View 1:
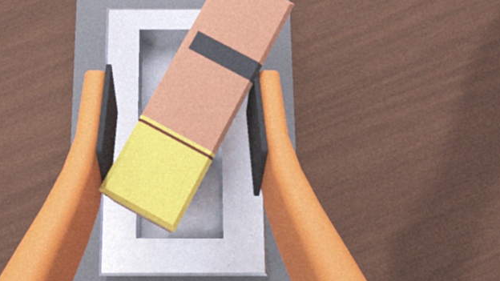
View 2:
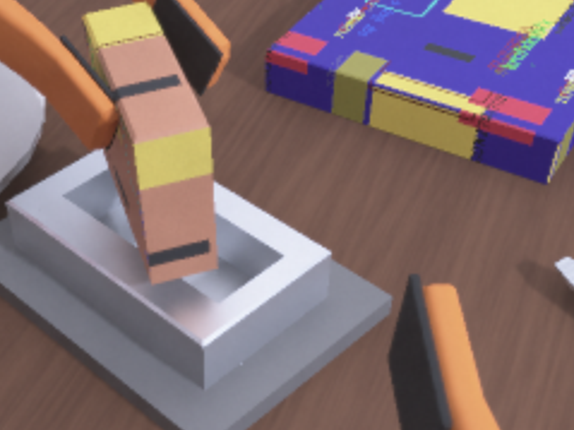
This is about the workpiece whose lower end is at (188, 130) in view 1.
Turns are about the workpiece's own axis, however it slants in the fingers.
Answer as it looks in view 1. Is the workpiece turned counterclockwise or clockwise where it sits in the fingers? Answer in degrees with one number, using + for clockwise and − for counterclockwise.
28.2
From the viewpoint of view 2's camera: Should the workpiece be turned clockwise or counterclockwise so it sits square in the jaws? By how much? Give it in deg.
counterclockwise, 28.2 degrees
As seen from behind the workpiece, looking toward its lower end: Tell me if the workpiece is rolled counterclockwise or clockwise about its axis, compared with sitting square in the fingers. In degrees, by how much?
clockwise, 28.2 degrees
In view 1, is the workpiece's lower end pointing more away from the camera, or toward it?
away
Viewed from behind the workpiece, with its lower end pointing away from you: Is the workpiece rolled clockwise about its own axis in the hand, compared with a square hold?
yes
